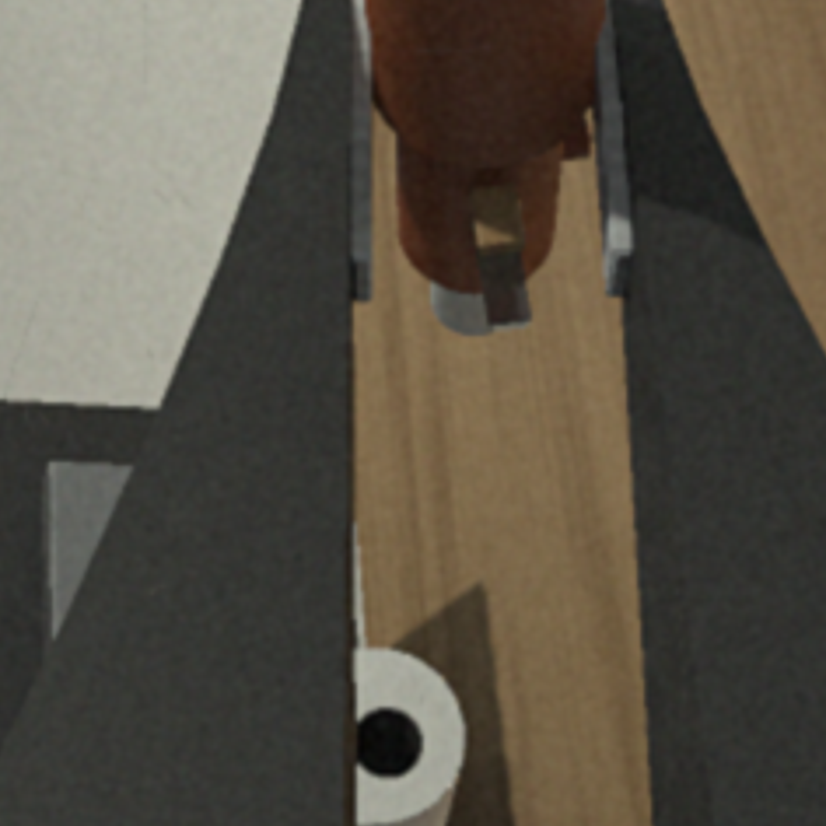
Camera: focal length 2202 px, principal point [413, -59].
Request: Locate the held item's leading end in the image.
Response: [473, 299]

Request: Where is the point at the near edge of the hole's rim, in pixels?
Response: [380, 775]

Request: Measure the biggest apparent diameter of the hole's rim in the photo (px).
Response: 68

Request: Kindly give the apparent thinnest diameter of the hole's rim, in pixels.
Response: 66

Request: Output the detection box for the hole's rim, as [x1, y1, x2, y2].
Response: [353, 709, 420, 776]

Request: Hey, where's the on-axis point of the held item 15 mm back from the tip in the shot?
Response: [478, 173]

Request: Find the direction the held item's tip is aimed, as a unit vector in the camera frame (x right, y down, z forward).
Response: [0.00, 0.61, 0.79]

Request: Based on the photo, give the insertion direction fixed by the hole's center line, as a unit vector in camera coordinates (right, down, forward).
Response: [-0.08, 0.66, 0.75]

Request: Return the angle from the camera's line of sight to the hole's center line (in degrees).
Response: 22

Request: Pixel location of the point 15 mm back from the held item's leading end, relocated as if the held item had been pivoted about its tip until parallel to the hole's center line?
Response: [500, 160]

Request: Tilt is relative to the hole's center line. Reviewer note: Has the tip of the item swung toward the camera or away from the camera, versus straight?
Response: The tip has swung 5° away from the camera.

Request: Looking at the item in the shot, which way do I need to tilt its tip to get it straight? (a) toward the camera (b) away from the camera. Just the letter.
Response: a

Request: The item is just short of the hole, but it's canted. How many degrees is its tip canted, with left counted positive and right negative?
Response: -4°

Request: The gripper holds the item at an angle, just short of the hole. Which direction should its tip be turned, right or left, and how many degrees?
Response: Left, 4 degrees

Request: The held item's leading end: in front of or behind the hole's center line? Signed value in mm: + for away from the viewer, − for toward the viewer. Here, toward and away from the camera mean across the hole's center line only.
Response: 1.4

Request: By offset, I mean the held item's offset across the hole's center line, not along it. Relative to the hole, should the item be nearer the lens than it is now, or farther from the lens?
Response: Nearer
